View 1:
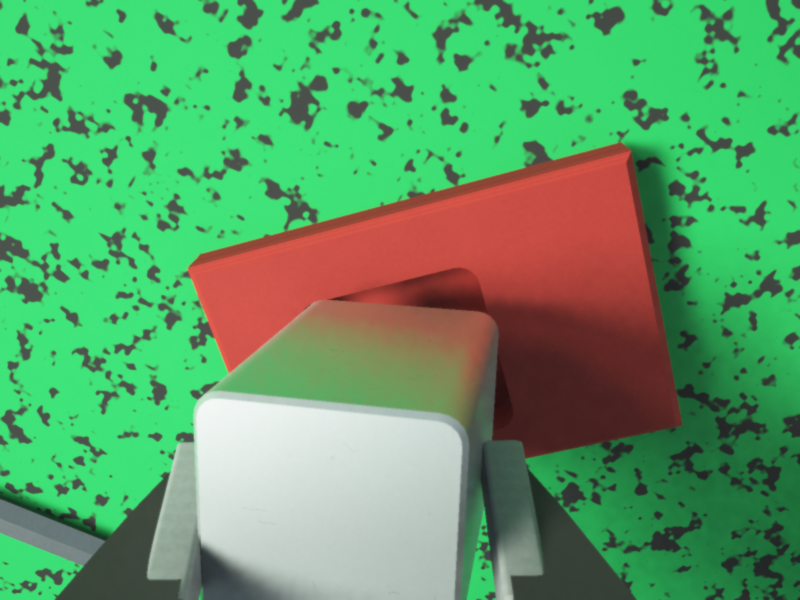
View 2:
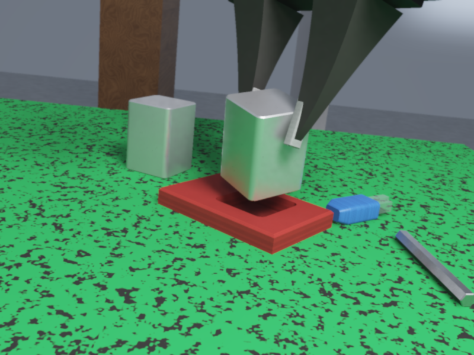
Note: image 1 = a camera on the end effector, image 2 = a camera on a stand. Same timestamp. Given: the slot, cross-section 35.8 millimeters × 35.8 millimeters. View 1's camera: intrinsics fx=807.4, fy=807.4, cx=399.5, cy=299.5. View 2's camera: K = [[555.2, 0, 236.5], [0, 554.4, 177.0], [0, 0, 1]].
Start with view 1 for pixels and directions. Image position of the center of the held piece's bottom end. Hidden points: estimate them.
[398, 396]

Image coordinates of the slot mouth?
[408, 367]

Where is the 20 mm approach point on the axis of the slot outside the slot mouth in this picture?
[402, 417]

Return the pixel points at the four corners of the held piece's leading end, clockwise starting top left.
[310, 301], [495, 315], [485, 490], [310, 470]

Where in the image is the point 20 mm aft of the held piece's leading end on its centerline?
[374, 441]

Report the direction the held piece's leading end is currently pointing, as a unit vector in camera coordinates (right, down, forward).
[0.19, -0.24, 0.95]

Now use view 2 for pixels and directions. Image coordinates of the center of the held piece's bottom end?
[260, 182]

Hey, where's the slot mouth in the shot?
[256, 201]

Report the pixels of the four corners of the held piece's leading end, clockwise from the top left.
[219, 174], [267, 164], [301, 189], [251, 202]

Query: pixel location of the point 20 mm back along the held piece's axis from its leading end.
[263, 150]

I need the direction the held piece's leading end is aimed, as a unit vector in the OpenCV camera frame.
[-0.08, 0.88, 0.47]

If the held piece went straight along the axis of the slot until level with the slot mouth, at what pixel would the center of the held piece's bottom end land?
[257, 202]

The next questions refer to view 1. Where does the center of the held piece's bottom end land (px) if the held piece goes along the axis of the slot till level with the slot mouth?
[402, 367]

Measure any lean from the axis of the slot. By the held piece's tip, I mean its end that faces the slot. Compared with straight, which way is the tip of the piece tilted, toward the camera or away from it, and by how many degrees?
Away from the camera, 6°

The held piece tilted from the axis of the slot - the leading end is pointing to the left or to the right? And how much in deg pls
8° right

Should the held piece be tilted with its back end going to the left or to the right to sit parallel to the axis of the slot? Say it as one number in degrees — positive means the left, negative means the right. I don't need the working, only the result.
-8

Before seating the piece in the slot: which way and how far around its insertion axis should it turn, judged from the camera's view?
counterclockwise 17°

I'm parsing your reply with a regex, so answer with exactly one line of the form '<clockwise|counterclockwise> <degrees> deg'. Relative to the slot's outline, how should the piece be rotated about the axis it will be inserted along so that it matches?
counterclockwise 17 deg
